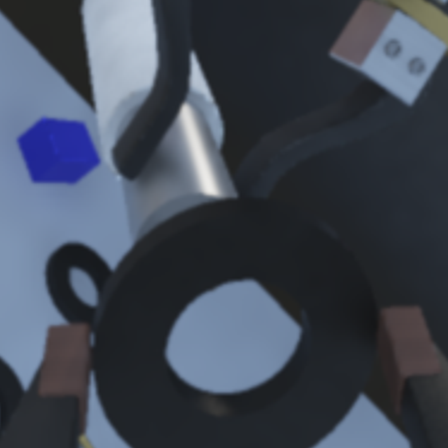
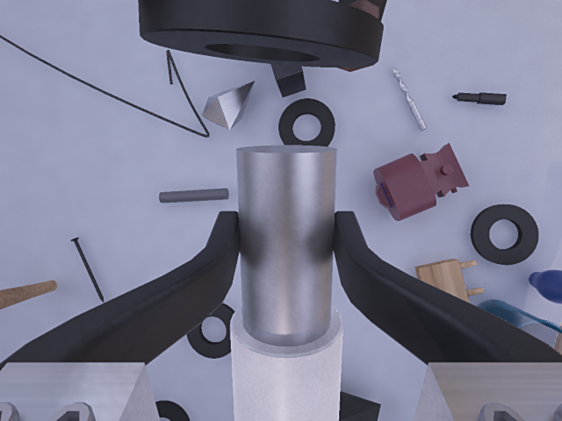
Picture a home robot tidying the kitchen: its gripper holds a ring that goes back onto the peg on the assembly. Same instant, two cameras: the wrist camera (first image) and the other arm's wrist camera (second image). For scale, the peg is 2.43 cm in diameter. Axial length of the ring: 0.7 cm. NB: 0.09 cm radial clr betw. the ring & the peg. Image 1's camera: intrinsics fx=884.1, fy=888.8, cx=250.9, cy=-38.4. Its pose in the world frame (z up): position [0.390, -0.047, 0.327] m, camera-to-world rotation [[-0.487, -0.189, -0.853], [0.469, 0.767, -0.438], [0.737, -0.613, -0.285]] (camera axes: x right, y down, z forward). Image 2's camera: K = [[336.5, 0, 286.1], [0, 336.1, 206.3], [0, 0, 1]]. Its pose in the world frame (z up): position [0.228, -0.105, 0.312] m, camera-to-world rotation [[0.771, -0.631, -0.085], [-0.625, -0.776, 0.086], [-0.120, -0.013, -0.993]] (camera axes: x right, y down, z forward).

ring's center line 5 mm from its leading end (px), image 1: (238, 344)
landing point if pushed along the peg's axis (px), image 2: (264, 148)
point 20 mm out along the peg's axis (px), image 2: (286, 60)
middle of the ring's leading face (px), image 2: (262, 53)
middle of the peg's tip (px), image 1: (193, 246)
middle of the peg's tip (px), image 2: (286, 148)
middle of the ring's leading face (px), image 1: (233, 328)
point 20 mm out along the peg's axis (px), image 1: (210, 309)
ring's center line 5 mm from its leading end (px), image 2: (264, 29)

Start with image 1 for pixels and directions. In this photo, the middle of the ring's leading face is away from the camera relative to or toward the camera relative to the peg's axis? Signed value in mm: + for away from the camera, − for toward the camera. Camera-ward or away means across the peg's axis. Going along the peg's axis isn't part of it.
+4.5

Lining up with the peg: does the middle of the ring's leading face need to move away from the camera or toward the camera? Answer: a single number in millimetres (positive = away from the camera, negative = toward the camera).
-4.5

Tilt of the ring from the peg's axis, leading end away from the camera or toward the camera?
away
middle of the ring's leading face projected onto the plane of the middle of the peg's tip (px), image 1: (212, 259)
